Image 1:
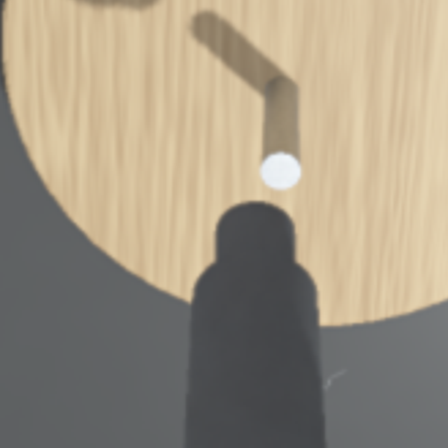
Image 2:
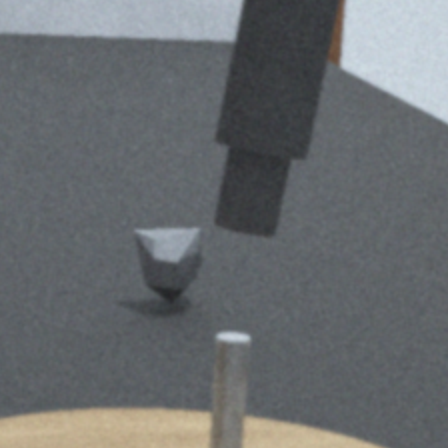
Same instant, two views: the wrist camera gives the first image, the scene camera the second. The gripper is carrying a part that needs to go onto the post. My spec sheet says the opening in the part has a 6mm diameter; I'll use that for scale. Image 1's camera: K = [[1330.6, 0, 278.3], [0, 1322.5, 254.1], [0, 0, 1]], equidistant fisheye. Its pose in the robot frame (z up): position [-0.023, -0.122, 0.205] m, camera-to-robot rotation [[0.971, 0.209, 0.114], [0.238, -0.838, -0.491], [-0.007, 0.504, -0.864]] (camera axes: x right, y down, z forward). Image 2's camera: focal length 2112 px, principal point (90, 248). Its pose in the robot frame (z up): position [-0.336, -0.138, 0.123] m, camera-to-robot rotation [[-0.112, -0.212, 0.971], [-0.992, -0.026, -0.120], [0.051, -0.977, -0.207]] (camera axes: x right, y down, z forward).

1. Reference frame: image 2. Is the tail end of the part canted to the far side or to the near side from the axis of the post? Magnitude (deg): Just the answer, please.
Far side, 4.8°

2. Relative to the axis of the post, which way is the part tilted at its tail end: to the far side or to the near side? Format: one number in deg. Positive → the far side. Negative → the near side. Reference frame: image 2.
4.8

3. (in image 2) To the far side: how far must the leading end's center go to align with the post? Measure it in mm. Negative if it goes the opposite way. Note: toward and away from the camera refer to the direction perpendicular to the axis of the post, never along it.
3.1

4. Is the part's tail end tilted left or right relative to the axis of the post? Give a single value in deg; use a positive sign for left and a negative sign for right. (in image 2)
-7.7

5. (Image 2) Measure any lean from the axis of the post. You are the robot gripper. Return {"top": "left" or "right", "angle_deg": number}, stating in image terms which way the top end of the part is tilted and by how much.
{"top": "right", "angle_deg": 7.7}
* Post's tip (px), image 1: (280, 171)
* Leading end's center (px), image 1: (255, 231)
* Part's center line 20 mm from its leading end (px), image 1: (255, 337)
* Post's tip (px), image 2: (233, 337)
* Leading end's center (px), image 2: (244, 230)
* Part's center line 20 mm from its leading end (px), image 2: (269, 108)
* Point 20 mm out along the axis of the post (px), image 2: (241, 218)
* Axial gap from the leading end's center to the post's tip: 18.7 mm
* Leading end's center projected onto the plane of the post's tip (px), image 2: (236, 342)
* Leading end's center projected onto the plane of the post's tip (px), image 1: (258, 166)
